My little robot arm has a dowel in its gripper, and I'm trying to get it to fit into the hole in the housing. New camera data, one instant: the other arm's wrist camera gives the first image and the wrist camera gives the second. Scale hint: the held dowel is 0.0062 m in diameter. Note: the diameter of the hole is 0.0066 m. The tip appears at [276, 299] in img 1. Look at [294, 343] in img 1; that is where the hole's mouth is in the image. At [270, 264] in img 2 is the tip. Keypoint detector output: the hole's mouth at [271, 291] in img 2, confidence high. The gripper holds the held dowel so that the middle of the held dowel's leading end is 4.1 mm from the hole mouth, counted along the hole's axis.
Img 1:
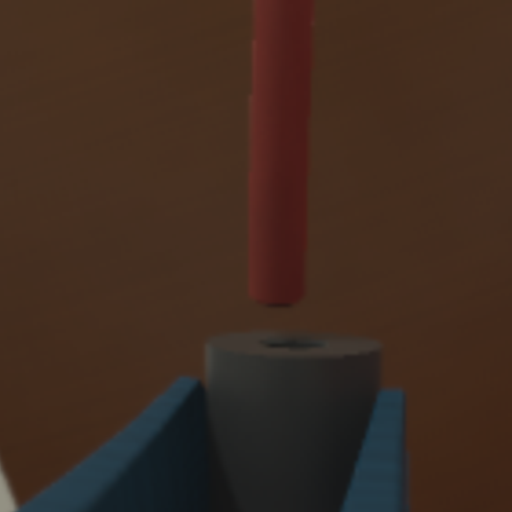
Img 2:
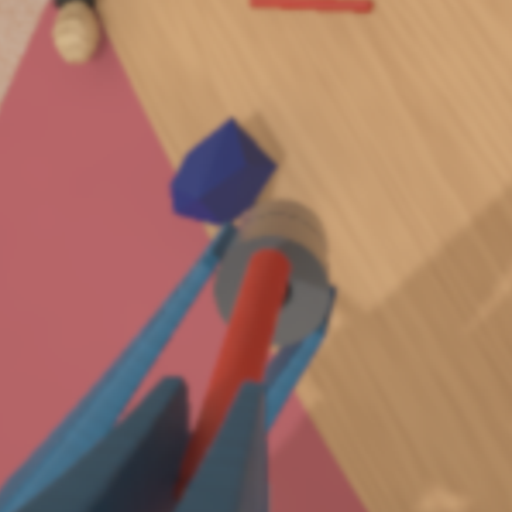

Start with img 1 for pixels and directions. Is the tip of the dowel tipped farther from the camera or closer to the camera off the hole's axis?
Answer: Farther

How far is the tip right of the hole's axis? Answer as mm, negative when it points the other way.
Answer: -1.8

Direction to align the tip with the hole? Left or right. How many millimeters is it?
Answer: 1.8 mm right

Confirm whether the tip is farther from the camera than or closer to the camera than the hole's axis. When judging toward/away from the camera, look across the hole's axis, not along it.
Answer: Farther
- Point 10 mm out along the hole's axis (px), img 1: [294, 249]
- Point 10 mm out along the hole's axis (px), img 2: [268, 307]
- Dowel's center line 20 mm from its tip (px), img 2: [250, 331]
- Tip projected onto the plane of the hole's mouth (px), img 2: [271, 259]
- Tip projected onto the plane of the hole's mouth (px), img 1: [276, 336]
